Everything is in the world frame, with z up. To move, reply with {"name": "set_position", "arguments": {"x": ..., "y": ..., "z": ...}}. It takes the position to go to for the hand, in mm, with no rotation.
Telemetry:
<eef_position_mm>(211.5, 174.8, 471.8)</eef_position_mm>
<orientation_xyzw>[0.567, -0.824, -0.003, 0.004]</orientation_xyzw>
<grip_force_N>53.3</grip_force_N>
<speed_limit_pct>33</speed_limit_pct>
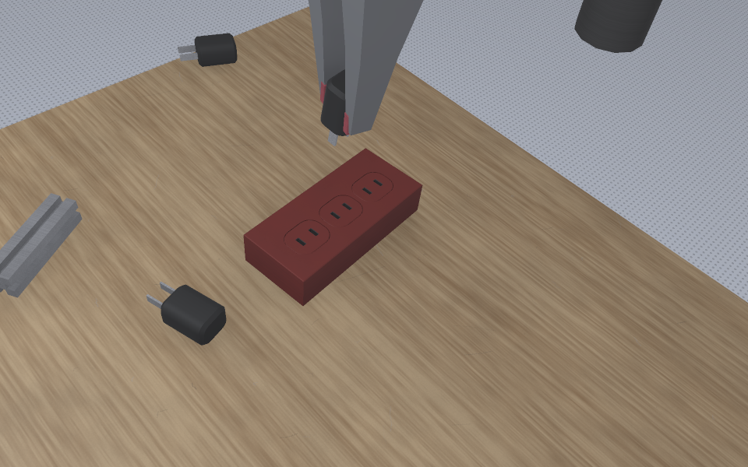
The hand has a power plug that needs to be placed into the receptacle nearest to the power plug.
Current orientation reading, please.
[0.567, -0.824, -0.003, 0.004]
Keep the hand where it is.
{"name": "set_position", "arguments": {"x": 211.5, "y": 174.8, "z": 471.8}}
